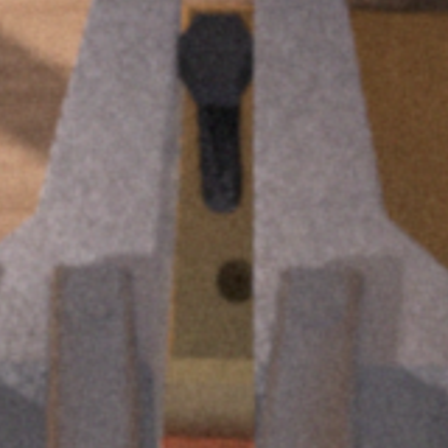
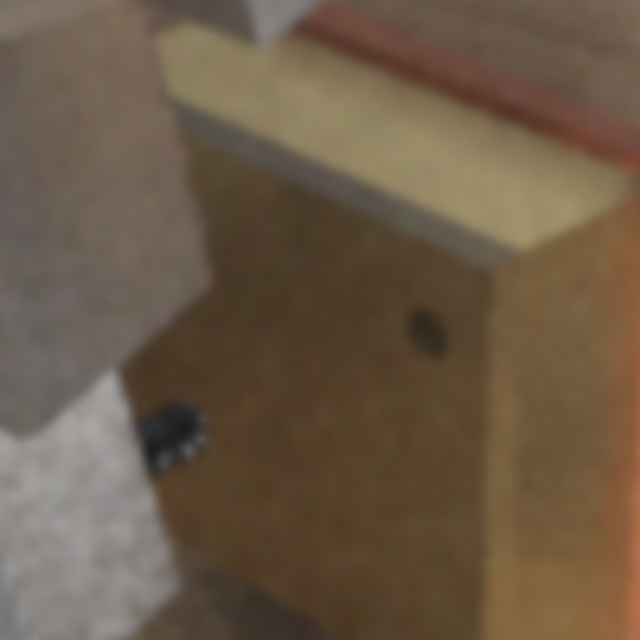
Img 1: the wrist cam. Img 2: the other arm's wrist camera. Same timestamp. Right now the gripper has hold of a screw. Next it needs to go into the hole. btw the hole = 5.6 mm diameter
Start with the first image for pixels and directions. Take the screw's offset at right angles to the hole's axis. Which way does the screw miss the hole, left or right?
left

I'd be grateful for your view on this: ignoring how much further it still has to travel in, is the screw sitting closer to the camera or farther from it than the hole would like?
closer

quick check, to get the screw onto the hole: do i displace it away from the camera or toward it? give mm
away from the camera, 4.6 mm

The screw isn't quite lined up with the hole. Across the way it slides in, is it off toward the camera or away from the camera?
toward

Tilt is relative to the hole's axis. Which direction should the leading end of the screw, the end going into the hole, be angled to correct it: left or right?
left

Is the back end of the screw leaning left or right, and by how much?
Left, 2.2°
